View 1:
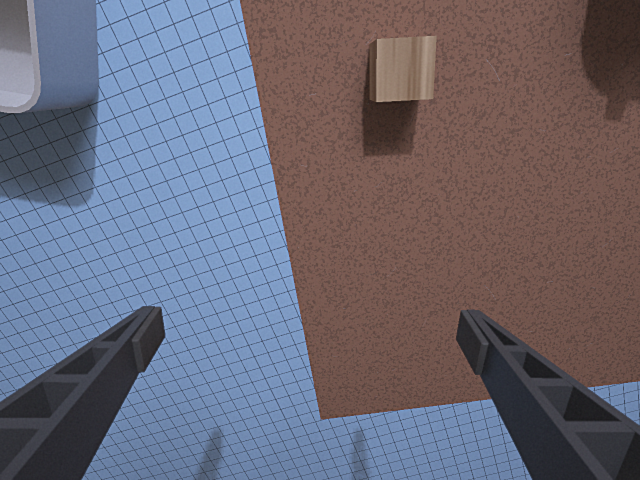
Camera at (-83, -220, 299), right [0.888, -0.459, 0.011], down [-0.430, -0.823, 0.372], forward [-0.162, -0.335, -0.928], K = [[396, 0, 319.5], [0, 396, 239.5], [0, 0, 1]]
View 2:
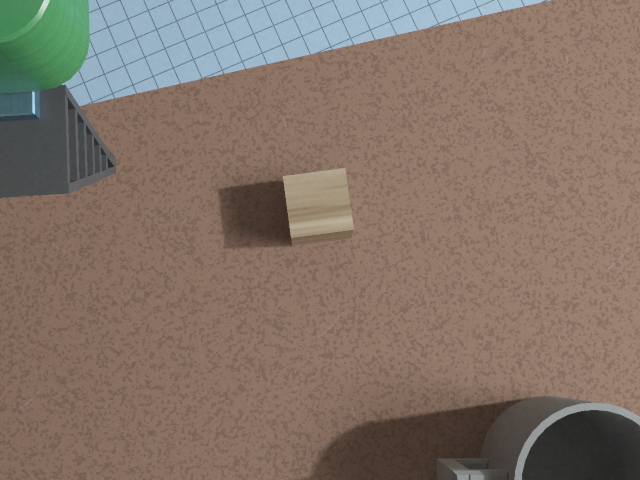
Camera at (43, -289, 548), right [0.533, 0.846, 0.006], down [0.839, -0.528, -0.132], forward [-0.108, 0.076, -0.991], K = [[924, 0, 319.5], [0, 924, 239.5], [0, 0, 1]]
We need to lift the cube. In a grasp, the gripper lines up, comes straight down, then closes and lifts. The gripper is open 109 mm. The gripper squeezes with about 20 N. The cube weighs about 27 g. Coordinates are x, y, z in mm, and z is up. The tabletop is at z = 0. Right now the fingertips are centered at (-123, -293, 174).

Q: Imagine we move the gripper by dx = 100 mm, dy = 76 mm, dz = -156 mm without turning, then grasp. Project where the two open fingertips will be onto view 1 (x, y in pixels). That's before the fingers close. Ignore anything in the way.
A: (311, 28) and (483, 32)

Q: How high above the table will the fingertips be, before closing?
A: 17 mm

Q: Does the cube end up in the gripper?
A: No.
